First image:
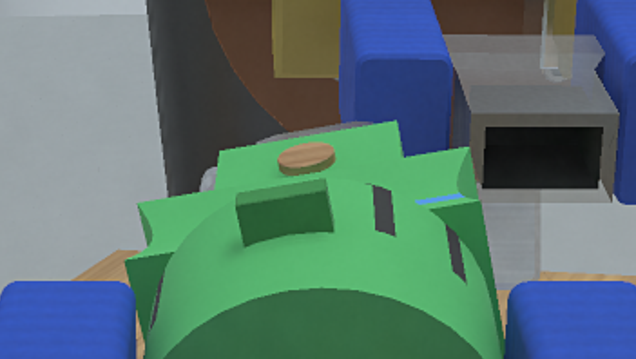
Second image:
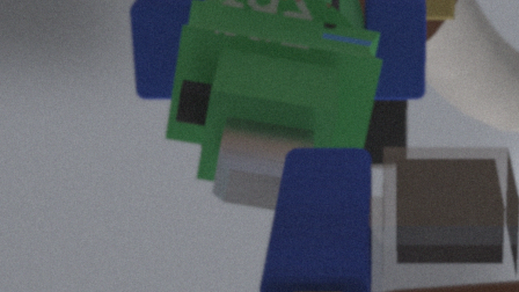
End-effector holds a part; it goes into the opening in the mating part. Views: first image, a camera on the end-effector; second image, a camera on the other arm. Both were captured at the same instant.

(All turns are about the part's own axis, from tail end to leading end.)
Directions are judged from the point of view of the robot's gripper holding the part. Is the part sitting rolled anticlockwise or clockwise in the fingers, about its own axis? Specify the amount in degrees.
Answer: anticlockwise, 12 deg
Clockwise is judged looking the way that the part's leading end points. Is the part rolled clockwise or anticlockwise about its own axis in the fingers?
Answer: anticlockwise
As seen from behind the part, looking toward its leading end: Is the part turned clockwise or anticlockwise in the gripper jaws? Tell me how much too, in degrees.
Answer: anticlockwise, 12 deg
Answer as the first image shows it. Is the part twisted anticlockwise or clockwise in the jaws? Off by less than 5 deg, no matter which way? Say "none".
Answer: anticlockwise
